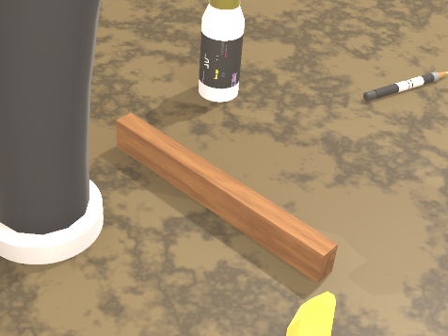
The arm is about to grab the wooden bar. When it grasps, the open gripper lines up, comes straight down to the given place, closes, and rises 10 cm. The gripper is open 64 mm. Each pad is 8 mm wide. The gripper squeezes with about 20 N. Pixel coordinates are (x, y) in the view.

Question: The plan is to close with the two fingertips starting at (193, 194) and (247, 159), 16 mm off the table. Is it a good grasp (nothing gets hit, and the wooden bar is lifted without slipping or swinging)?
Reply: Yes.
